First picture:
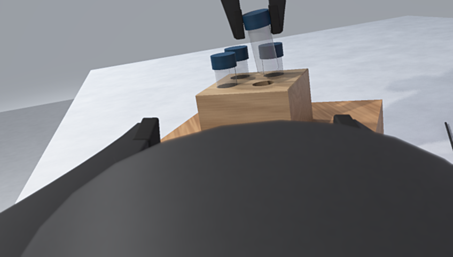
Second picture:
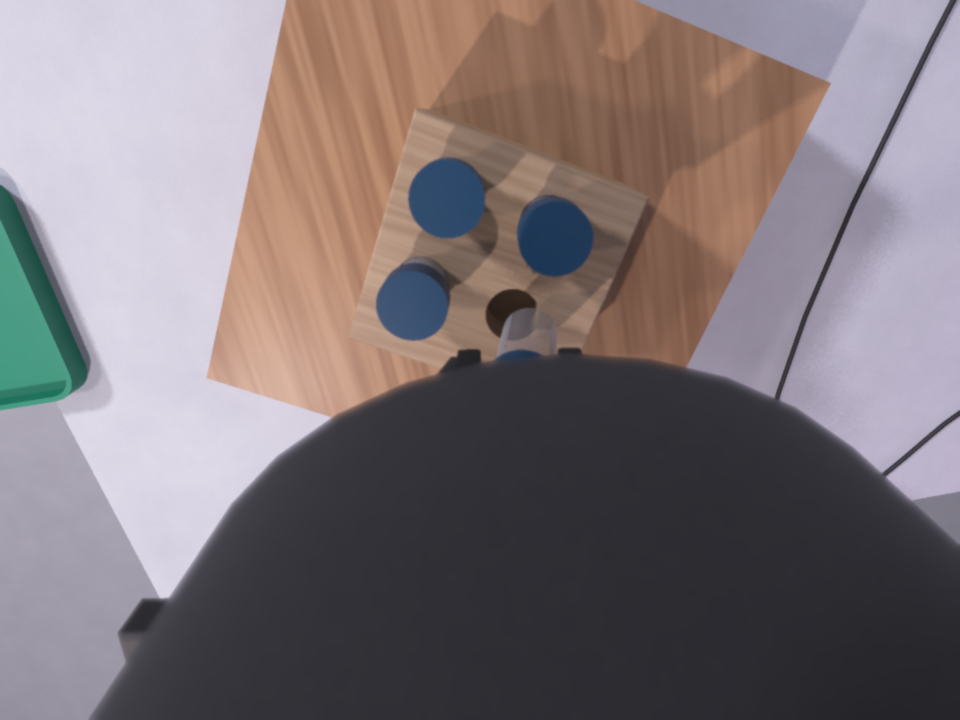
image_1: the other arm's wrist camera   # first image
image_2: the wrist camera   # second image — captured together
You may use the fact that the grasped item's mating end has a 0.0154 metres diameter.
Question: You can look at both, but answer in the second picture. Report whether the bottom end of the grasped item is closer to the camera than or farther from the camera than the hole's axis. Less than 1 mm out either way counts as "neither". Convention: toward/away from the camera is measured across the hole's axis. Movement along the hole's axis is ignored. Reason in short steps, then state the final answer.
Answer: The second picture: tip at (530, 332), hole at (512, 315)
The first picture: tip at (268, 70), hole at (263, 83)
Let g be the gap along the axis, d the offset away from the second picture's camera, and s the offset to the right in the second picture
s ≈ 4.3 mm
In the second picture it looks 5.3 mm out along the axis: 0.3 g + 0.95 d - 0.04 s = 5.3
In the first picture it looks 8.4 mm out along the axis: 0.98 g - 0.21 d + 0.04 s = 8.4
Solving: g = 9.0 mm, d = 2.9 mm
Answer: Farther
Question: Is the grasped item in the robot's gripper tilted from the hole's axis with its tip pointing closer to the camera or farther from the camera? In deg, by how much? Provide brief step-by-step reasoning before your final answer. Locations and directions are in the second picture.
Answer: Tip at (530, 332)
10 mm back along its center line: (528, 346)
If it were straight, that would be at (532, 344)
The difference has a component of 2.0 px farther from the camera
At about 3.48 px/mm, that's 2.0 / 3.48 = 0.6 mm
Its rear end leans asin(0.6 / 10) = 3° that way, so its tip points closer to the camera
Answer: 3 deg closer
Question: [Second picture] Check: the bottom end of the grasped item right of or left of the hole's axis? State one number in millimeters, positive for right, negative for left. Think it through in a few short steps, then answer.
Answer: Tip at (530, 332), hole at (512, 315)
Gap along the axis ≈ 9.1 mm
Pushed straight in, it lands at (528, 322)
Its miss has a component of 14.7 px right
Scale that way ≈ 3.38 px/mm
Offset = 14.7 / 3.38 = 4.3 mm
Answer: 4.3
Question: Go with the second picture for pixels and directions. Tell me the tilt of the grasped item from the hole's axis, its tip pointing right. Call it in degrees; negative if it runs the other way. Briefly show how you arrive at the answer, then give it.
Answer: Tip at (530, 332)
10 mm back along its center line: (528, 346)
If it were straight, that would be at (532, 344)
The difference has a component of 4.5 px left
At about 3.72 px/mm, that's 4.5 / 3.72 = 1.2 mm
Its rear end leans asin(1.2 / 10) = 7° that way, so its tip points right
Answer: 7
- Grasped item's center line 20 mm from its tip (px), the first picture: (262, 43)
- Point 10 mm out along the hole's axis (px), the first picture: (261, 69)
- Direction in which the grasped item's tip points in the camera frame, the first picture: [0.25, 0.90, 0.35]
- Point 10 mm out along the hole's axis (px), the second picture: (513, 325)
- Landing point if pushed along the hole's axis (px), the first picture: (270, 83)
